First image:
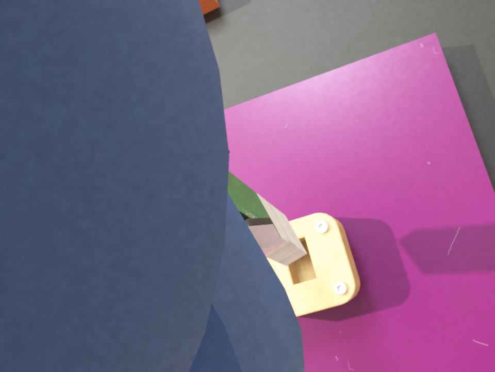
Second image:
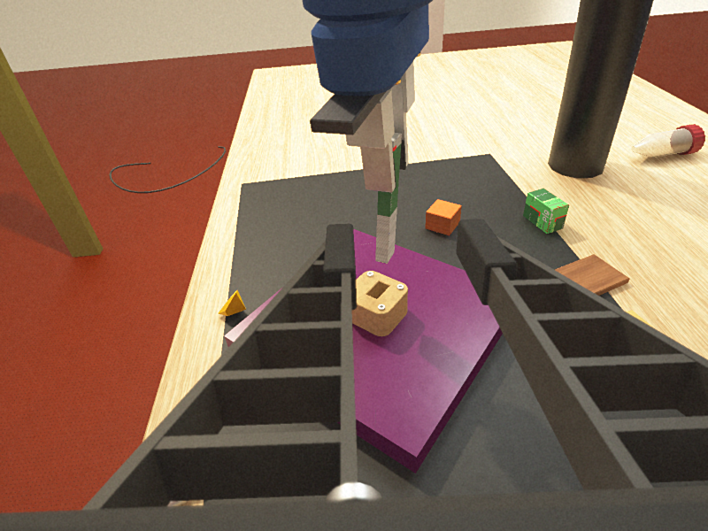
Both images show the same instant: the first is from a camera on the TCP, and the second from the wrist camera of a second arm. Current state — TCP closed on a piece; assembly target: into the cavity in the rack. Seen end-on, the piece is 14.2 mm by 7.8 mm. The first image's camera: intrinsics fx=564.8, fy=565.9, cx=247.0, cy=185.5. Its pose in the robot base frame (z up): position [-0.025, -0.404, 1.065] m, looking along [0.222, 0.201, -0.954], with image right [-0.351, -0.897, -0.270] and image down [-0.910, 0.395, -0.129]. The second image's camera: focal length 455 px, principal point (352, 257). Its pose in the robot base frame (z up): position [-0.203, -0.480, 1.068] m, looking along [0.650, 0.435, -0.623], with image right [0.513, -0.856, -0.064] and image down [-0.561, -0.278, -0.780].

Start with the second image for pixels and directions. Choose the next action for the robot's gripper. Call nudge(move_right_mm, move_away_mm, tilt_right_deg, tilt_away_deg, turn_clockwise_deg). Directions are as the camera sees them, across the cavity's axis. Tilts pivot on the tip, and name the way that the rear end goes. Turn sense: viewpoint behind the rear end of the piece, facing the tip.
nudge(-5.1, -3.6, -4, -6, 15)
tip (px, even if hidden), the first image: (286, 240)
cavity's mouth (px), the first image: (299, 260)
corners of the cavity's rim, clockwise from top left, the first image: (281, 244), (304, 237), (316, 278), (293, 284)
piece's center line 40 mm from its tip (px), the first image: (247, 217)
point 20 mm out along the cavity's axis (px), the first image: (287, 260)
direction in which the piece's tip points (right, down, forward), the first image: [0.31, 0.24, 0.92]
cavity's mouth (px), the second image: (378, 289)
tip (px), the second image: (385, 257)
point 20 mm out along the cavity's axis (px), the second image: (377, 266)
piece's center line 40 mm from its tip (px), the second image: (387, 199)
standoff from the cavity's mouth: 24.6 mm
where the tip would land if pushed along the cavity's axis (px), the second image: (385, 285)
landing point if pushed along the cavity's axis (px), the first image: (300, 243)
